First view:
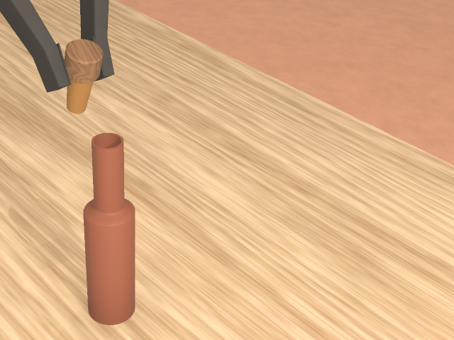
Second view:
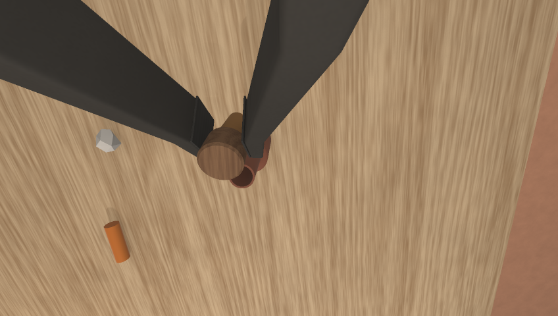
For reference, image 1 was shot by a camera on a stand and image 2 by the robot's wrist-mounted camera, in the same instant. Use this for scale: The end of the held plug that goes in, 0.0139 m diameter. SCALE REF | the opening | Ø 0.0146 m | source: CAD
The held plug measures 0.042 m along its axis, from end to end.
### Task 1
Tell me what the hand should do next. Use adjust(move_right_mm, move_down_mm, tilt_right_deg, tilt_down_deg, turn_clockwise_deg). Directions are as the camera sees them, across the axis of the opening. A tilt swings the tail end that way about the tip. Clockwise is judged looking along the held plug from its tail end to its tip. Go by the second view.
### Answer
adjust(-0.1, 36.2, 0, -19, 0)
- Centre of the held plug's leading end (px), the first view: [76, 107]
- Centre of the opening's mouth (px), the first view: [107, 140]
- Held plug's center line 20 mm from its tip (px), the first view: [80, 81]
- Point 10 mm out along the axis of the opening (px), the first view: [107, 124]
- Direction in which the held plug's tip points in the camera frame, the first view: [-0.27, 0.64, 0.72]
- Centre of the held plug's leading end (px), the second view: [237, 121]
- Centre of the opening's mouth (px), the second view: [241, 176]
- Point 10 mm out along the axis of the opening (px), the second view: [238, 182]
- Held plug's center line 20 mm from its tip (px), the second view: [230, 137]
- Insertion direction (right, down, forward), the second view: [0.00, -0.28, 0.96]
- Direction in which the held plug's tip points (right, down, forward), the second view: [0.00, -0.57, 0.82]
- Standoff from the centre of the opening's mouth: 3.5 mm
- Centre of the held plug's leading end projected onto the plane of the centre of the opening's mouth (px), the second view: [238, 120]
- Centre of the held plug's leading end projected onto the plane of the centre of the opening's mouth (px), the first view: [76, 112]
